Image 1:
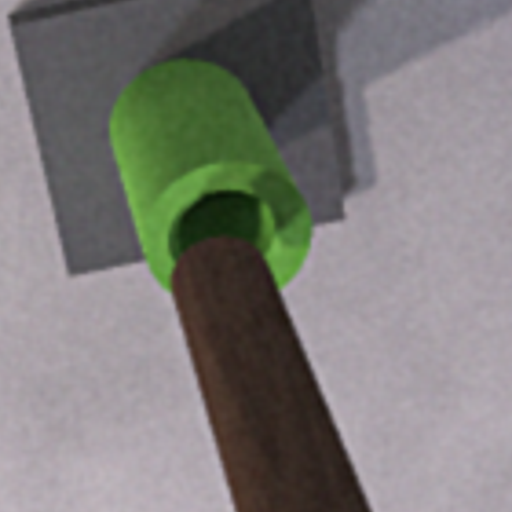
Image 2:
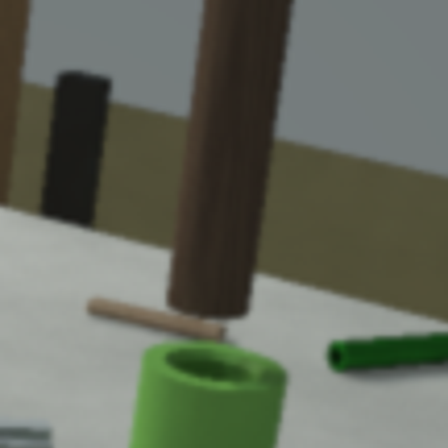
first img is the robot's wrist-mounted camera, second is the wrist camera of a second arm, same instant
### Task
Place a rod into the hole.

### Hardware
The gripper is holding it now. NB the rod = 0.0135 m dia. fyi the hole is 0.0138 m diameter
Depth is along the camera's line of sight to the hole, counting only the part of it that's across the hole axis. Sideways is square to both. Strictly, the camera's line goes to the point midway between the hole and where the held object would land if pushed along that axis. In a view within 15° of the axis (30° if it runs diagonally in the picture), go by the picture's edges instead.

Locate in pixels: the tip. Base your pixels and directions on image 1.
[220, 280]
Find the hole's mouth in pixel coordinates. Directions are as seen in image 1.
[227, 237]
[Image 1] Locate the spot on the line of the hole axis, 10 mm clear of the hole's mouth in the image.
[242, 274]
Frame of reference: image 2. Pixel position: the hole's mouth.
[215, 365]
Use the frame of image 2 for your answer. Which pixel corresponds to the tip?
[207, 307]
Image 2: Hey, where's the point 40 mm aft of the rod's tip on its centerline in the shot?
[240, 58]
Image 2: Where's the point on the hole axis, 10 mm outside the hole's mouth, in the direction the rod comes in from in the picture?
[224, 305]
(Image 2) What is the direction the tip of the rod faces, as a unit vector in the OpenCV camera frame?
[-0.09, 0.94, 0.34]
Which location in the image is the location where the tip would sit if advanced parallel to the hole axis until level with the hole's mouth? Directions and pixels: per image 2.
[199, 359]
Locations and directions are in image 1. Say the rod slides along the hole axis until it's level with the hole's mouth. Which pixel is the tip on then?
[207, 247]
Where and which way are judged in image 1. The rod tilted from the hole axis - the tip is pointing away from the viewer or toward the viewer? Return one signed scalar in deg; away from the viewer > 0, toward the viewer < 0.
-1
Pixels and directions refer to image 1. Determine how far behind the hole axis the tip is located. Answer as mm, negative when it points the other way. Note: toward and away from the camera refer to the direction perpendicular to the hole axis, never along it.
0.4
